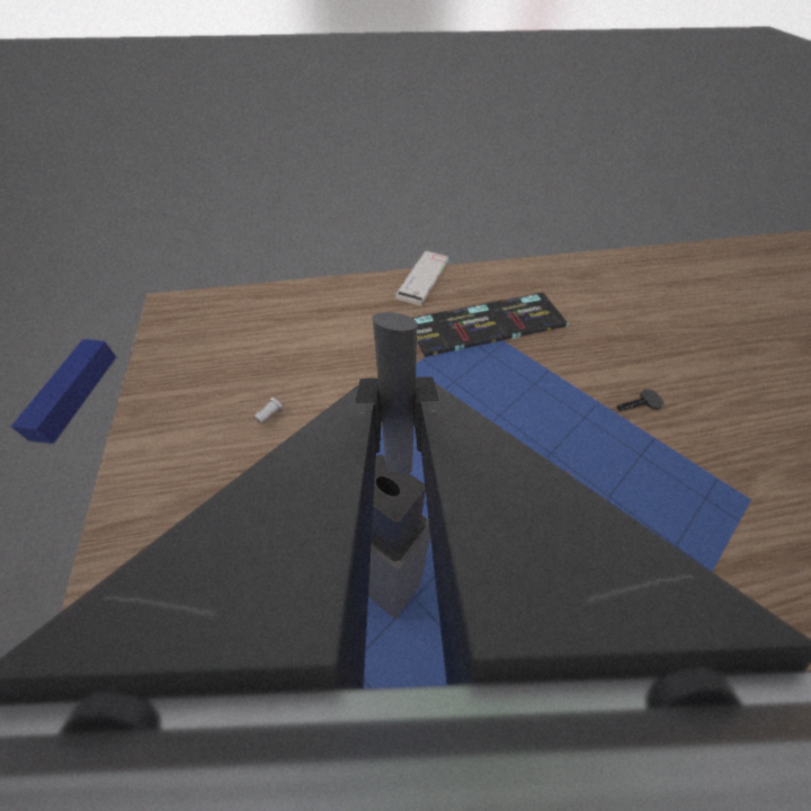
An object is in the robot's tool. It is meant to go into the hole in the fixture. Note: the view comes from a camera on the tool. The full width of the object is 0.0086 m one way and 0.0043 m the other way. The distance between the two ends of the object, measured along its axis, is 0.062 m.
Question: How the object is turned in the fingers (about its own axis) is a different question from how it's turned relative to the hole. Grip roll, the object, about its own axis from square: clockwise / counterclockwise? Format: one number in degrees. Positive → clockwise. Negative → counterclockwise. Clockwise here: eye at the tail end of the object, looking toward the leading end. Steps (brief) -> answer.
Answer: Across its leading end, its midline runs from (385, 463) to (412, 470)
Square in the fingers, that would run from (385, 467) to (412, 466)
So it's rolled about 16° clockwise
Final answer: +16
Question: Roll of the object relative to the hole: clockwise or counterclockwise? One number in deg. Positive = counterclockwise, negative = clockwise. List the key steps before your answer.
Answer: Across its leading end, its midline runs from (385, 463) to (412, 470)
Matched to the hole, that would run from (388, 459) to (409, 474)
So it's rolled about 23° counterclockwise
Final answer: +23
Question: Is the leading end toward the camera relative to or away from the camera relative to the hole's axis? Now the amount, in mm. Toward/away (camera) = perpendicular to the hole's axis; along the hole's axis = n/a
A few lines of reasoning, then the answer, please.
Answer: Leading end at (399, 466), hole at (387, 485)
Gap along the axis ≈ 20.2 mm
Pushed straight in, it lands at (398, 495)
Its miss has a component of 9.7 px toward the camera
Scale that way ≈ 2.63 px/mm
Offset = 9.7 / 2.63 = 3.7 mm
Final answer: Toward, 3.7 mm
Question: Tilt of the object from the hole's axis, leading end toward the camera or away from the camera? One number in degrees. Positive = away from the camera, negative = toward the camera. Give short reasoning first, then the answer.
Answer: If it were straight, the object would be seen about 29° from end-on
It's seen about 25° from end-on
Its tail end leans 29 - 25 = 4° toward the camera, so its leading end points away from the camera
Final answer: +4
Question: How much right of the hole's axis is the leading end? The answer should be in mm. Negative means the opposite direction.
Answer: +3.6
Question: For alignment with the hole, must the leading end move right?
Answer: No
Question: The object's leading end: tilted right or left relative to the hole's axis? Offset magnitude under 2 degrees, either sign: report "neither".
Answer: neither
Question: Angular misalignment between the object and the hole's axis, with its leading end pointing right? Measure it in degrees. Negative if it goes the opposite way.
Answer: +1
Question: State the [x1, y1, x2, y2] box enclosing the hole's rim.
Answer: [375, 476, 399, 495]
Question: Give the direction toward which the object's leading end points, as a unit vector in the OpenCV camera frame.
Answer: [0.00, 0.55, 0.83]
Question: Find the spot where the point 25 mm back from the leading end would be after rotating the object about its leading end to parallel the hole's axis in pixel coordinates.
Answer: (400, 419)
